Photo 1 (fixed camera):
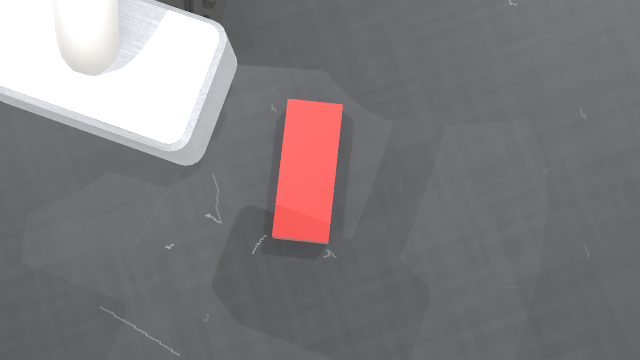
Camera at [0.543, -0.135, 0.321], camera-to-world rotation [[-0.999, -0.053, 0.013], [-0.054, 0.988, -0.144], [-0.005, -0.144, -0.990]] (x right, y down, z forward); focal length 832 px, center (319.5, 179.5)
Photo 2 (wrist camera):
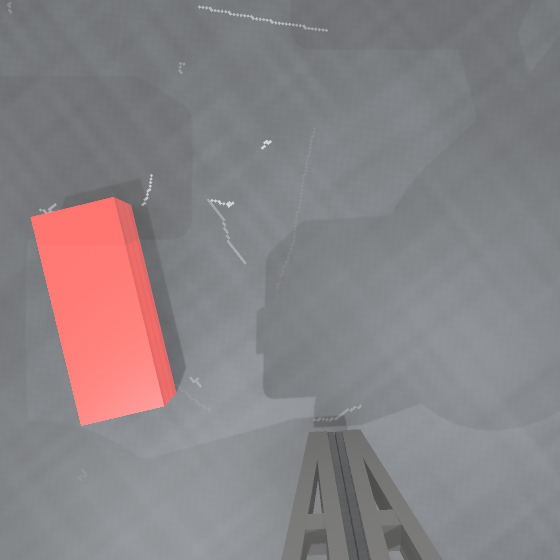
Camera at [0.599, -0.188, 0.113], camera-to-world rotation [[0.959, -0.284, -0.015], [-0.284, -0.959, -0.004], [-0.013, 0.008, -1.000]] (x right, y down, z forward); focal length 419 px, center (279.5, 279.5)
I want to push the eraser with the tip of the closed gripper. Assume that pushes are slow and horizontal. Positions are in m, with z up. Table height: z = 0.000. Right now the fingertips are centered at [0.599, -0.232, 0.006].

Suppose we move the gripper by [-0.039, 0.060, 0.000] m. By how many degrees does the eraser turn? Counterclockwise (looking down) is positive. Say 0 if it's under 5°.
14

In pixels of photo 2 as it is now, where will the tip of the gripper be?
[121, 256]

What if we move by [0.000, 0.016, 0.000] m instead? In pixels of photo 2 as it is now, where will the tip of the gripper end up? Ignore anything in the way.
[316, 378]

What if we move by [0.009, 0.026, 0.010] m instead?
[346, 336]

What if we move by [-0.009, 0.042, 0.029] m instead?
[244, 297]

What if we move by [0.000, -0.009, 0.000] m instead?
[345, 474]
